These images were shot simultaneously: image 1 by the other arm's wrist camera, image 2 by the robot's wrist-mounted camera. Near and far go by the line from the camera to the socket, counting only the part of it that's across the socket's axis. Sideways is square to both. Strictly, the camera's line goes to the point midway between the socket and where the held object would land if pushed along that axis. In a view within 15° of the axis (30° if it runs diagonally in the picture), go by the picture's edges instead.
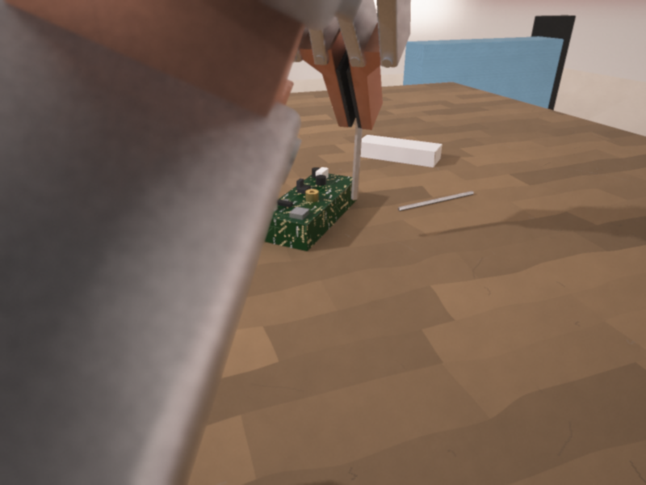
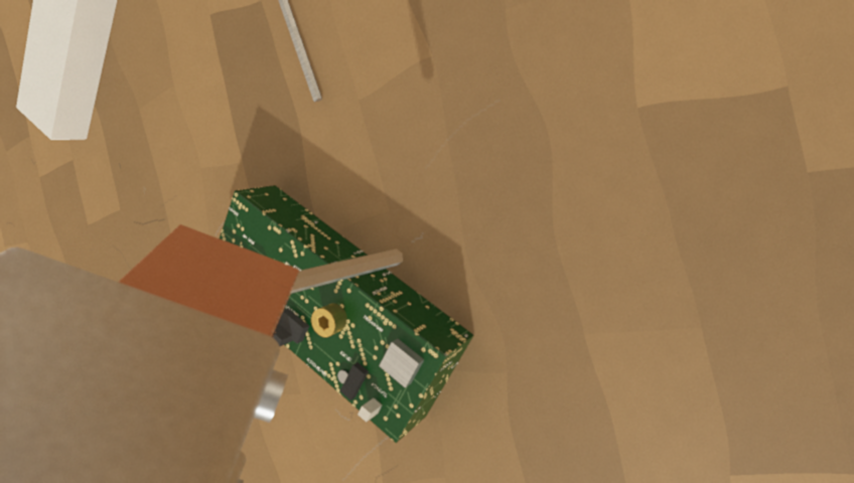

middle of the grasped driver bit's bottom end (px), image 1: (354, 199)
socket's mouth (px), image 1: (312, 191)
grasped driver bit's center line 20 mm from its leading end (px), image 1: (356, 166)
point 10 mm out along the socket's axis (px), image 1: (311, 177)
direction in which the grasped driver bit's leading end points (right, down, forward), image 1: [-0.03, 0.91, 0.41]
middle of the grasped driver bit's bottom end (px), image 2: (397, 256)
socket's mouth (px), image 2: (323, 322)
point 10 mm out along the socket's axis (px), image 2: (299, 333)
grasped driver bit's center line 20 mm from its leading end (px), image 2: (343, 270)
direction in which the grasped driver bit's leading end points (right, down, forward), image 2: [0.55, -0.12, 0.82]
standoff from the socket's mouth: 6.6 mm
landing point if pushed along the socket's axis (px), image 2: (410, 251)
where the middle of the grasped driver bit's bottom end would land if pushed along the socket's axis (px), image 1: (354, 209)
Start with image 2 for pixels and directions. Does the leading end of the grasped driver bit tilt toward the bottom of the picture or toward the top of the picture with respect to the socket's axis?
down
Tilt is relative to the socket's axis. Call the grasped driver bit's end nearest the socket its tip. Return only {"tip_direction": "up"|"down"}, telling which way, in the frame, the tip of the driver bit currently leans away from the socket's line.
{"tip_direction": "down"}
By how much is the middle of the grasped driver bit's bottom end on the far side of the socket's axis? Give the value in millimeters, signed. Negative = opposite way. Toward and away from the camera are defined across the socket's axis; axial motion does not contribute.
-37.6
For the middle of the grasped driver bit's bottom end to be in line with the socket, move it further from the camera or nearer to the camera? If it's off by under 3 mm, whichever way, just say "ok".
further
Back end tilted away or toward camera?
away
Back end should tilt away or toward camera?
toward
